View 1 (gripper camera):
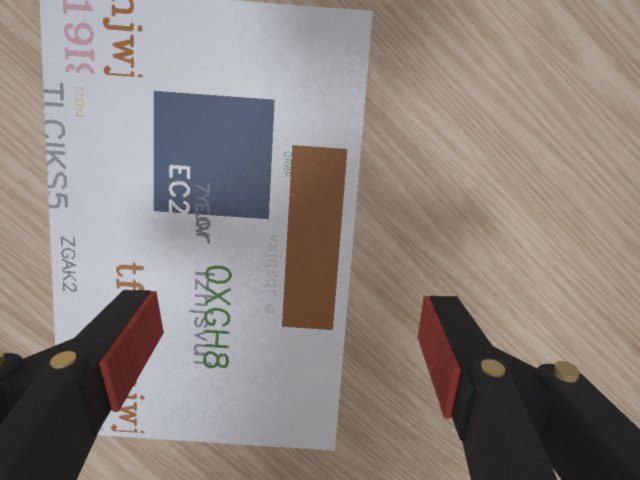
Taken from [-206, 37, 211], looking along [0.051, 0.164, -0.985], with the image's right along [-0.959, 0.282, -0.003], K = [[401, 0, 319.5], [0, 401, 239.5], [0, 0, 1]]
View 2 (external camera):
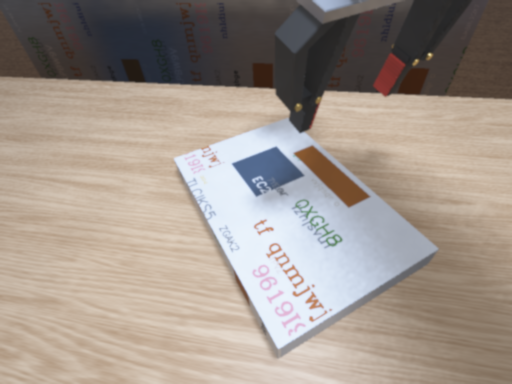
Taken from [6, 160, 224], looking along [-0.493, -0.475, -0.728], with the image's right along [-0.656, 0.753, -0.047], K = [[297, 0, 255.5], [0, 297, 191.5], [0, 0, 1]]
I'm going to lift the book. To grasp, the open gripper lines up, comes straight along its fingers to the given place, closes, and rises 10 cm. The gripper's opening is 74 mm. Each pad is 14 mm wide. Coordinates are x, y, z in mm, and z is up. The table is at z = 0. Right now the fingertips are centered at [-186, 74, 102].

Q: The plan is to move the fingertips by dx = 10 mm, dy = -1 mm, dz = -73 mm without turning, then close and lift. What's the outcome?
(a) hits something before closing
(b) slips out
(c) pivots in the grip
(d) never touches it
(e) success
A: d

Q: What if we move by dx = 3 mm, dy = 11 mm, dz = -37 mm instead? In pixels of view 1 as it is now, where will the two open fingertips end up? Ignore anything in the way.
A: [201, 306] and [396, 310]

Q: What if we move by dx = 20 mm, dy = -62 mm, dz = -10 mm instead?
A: [33, 119] and [291, 124]

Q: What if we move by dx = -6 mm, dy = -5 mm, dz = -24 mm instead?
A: [201, 269] and [417, 273]

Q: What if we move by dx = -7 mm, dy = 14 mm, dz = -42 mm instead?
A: [230, 301] and [418, 305]
